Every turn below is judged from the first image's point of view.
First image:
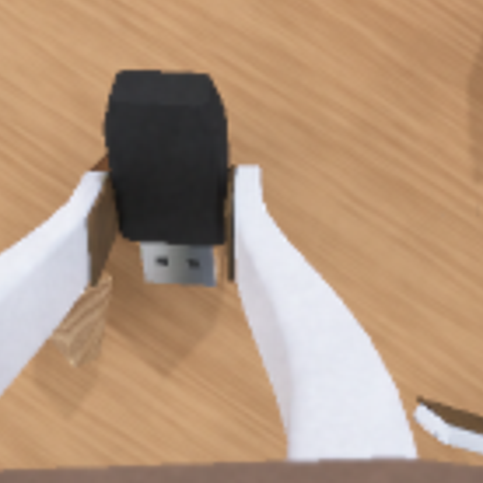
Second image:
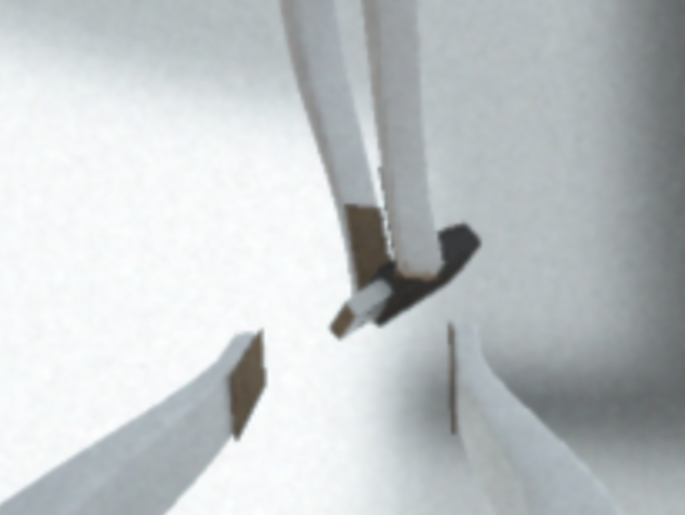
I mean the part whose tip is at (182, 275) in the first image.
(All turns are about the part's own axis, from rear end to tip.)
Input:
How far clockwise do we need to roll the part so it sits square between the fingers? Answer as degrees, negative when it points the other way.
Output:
-8
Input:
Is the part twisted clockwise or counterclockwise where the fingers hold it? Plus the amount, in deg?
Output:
clockwise, 8 deg
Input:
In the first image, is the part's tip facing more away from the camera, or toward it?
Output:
away
